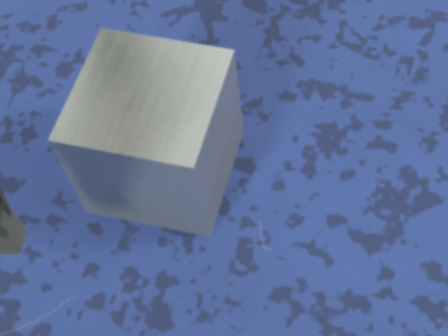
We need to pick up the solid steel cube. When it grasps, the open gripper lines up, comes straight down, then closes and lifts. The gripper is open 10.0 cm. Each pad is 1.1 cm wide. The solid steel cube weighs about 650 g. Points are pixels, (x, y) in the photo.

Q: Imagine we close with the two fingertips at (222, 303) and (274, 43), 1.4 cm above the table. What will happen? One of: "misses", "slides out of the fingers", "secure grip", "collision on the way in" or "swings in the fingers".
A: slides out of the fingers
